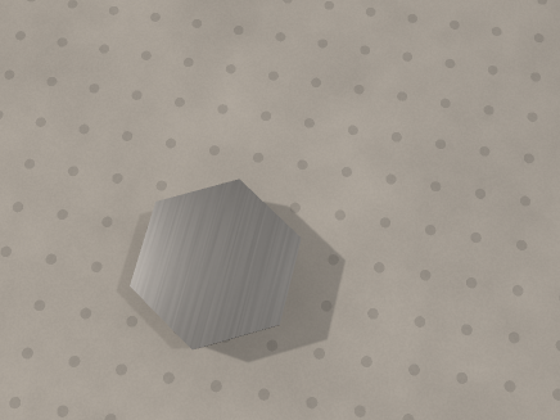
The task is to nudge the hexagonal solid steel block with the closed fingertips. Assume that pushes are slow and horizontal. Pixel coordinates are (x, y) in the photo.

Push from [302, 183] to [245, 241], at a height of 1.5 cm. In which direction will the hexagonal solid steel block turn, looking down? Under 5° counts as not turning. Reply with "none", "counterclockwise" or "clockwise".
none
